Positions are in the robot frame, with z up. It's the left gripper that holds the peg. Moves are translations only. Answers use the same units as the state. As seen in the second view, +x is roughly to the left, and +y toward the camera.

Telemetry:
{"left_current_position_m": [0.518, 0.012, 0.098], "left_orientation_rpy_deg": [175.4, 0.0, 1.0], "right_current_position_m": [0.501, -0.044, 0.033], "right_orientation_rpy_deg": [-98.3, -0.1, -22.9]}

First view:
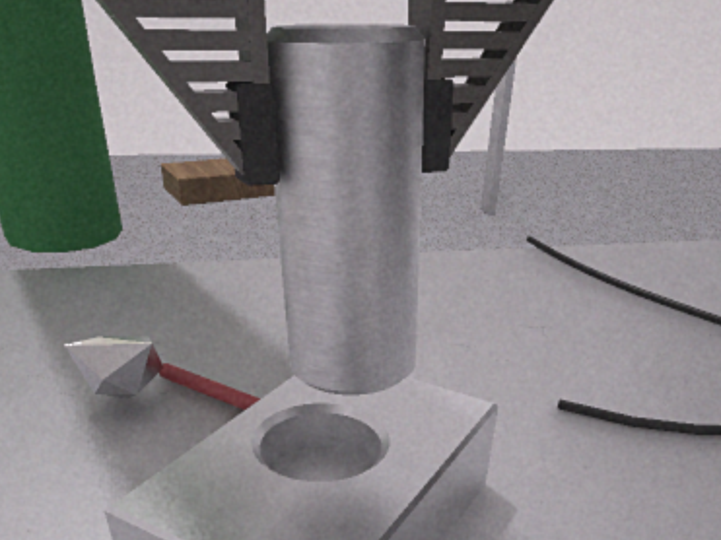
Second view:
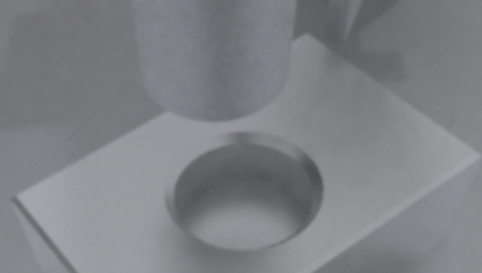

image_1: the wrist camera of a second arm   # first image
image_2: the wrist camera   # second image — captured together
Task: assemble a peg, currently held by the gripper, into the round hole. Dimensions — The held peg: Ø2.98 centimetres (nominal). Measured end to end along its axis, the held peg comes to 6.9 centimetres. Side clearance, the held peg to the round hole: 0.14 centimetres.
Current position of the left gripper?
[0.518, 0.012, 0.098]

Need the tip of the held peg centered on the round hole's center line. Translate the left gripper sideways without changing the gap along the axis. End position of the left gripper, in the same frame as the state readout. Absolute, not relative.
[0.512, 0.020, 0.098]
